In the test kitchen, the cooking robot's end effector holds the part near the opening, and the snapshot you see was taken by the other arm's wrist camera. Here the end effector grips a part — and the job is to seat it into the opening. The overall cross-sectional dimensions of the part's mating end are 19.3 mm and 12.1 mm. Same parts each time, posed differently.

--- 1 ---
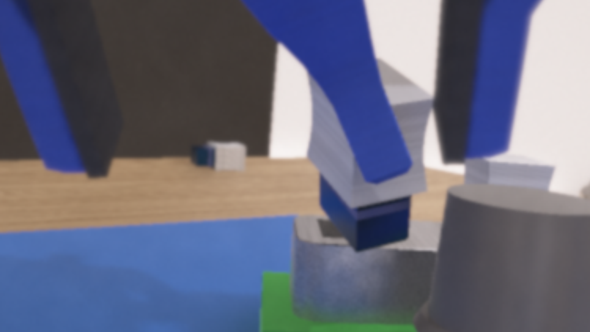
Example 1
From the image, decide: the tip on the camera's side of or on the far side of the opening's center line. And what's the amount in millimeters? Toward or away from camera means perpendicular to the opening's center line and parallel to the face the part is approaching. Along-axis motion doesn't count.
camera's side, 18 mm
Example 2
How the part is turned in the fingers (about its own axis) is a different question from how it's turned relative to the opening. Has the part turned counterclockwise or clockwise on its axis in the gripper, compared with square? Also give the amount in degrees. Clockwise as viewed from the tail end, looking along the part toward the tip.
counterclockwise, 19.0 deg
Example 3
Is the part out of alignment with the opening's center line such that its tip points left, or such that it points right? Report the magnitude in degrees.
right, 2.5 deg
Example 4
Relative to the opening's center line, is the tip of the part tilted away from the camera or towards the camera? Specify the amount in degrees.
away, 21.7 deg
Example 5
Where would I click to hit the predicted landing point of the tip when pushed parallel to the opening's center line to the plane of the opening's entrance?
(360, 247)
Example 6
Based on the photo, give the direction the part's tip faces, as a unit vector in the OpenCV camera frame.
[-0.05, 0.87, 0.49]

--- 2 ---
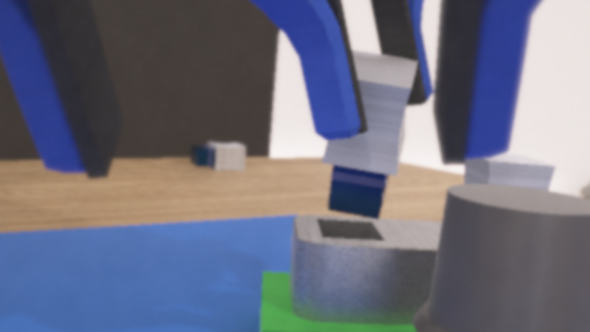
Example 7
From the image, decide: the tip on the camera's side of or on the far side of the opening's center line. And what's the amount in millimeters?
0 mm
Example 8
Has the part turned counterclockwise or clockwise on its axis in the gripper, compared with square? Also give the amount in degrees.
counterclockwise, 23.7 deg
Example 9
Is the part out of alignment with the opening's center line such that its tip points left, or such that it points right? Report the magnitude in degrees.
left, 3.0 deg
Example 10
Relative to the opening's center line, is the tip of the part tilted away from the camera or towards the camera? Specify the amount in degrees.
away, 17.3 deg
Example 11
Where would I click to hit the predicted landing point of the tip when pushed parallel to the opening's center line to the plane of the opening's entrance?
(356, 229)
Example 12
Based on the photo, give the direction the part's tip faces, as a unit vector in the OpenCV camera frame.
[-0.14, 0.90, 0.42]

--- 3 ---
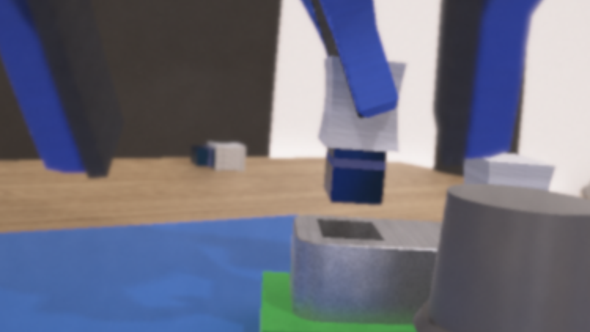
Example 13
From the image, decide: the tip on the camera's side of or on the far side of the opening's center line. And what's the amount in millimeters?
0 mm
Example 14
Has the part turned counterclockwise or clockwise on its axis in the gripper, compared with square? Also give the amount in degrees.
0.0 deg
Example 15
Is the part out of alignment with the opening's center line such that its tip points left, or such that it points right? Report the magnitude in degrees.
0.0 deg
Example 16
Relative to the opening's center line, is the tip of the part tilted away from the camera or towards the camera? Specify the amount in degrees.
0.0 deg
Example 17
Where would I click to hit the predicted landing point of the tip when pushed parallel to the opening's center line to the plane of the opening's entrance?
(348, 229)
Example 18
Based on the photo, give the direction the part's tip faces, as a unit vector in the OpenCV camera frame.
[-0.09, 0.99, 0.13]

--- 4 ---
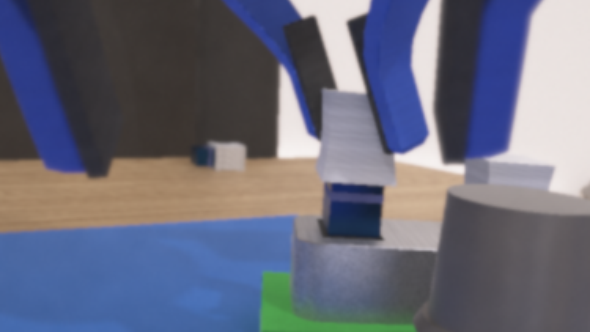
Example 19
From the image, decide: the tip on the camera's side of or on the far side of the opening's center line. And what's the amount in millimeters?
0 mm
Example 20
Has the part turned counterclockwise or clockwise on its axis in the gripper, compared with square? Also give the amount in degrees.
clockwise, 27.4 deg
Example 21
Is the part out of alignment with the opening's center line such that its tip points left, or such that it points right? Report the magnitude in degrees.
0.0 deg
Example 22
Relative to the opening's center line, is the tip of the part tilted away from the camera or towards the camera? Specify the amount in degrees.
away, 0.1 deg
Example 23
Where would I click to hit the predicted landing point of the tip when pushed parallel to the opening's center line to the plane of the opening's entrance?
(349, 229)
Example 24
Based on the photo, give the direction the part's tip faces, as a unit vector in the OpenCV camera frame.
[-0.09, 0.99, 0.13]

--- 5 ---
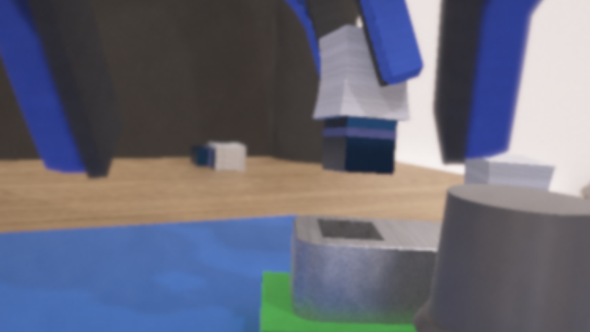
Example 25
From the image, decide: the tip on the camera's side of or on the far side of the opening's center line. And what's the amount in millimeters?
0 mm
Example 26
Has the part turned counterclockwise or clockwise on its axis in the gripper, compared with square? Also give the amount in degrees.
clockwise, 8.0 deg
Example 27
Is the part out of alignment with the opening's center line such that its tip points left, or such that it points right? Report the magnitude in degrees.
right, 1.2 deg
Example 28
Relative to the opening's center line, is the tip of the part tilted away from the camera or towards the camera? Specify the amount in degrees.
towards, 6.0 deg
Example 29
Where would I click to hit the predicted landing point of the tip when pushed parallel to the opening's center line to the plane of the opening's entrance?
(351, 229)
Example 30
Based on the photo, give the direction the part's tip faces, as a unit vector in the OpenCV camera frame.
[-0.06, 1.00, 0.03]

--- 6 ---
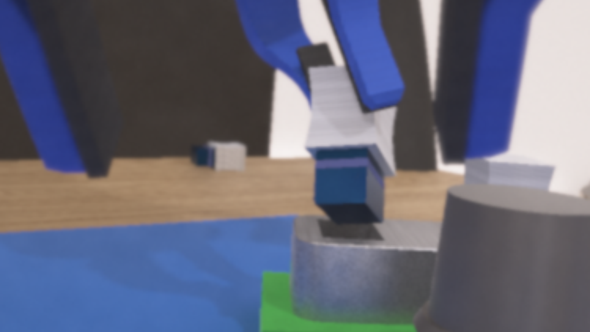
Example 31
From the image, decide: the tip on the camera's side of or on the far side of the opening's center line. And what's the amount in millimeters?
camera's side, 6 mm
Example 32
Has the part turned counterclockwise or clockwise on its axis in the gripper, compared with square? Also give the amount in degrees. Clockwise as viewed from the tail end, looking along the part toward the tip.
clockwise, 29.7 deg
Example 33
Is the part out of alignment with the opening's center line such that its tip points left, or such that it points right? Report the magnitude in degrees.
right, 2.5 deg
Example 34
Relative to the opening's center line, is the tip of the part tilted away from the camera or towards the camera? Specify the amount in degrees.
towards, 25.7 deg
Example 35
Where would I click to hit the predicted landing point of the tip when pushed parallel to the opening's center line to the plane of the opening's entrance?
(348, 234)
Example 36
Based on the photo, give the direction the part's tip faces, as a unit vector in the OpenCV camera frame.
[-0.02, 0.95, -0.31]

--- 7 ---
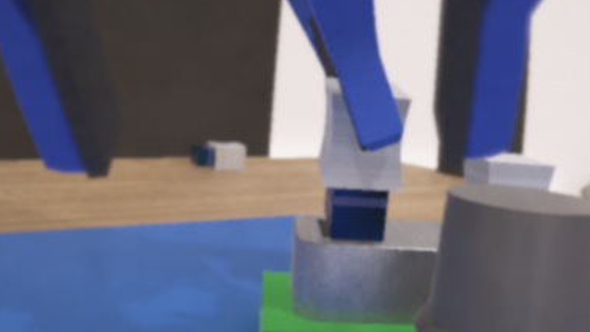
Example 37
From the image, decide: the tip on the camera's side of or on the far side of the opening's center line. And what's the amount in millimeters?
camera's side, 6 mm
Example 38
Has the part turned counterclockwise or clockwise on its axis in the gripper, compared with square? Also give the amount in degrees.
0.0 deg
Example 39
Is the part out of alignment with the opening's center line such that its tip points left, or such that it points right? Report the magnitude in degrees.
left, 0.6 deg
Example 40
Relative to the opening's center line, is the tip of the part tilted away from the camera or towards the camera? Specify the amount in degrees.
away, 7.6 deg
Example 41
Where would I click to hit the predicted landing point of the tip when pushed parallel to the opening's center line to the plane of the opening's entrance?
(351, 234)
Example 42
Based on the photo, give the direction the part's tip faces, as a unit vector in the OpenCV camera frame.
[-0.10, 0.96, 0.26]

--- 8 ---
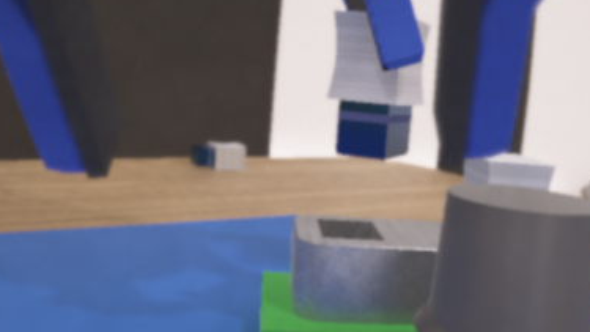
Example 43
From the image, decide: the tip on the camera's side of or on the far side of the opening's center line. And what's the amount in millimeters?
far side, 1 mm
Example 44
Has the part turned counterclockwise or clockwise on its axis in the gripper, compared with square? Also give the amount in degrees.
clockwise, 27.1 deg
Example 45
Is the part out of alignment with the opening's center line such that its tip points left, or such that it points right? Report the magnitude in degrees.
0.0 deg
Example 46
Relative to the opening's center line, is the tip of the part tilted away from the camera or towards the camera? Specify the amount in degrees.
0.0 deg
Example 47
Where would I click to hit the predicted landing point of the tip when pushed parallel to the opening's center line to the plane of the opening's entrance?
(366, 230)
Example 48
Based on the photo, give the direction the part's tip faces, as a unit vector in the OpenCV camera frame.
[-0.09, 0.99, 0.13]
